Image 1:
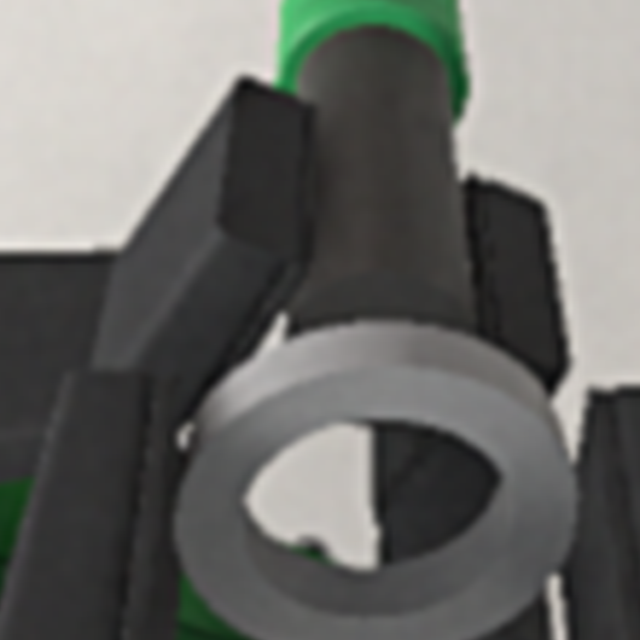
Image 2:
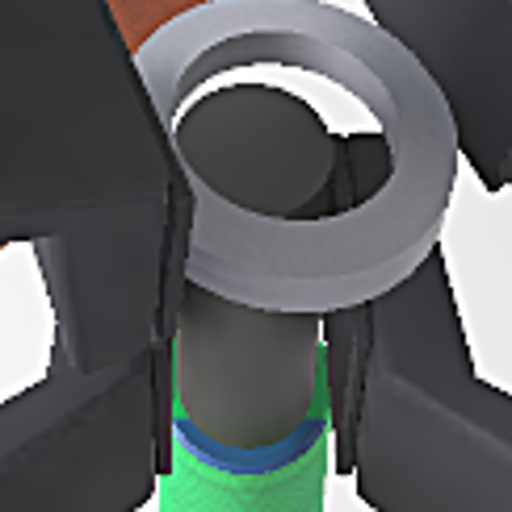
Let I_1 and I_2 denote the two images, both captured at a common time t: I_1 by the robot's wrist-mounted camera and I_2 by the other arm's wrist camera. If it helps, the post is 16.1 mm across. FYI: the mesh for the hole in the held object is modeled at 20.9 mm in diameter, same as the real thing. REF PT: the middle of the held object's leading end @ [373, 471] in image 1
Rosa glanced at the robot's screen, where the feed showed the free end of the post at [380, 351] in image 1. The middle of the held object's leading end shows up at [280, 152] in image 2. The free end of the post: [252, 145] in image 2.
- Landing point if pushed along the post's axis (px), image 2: [278, 197]
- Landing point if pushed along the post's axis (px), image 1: [371, 412]
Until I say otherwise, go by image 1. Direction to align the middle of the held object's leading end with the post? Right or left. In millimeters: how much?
0.9 mm right
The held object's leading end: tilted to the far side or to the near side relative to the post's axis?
Near side
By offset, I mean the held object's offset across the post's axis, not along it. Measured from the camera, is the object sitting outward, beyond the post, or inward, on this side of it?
Outward
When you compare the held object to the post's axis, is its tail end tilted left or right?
Right
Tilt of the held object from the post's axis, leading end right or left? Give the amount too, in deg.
3° left
